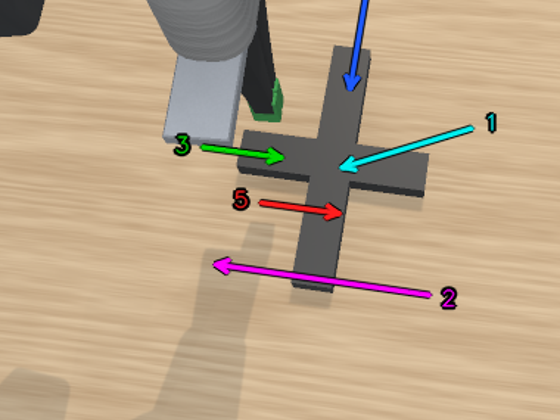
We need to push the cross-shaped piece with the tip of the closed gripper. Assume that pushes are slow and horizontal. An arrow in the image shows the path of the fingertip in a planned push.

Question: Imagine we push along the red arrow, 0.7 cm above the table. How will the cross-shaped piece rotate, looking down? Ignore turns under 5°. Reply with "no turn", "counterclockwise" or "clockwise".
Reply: counterclockwise
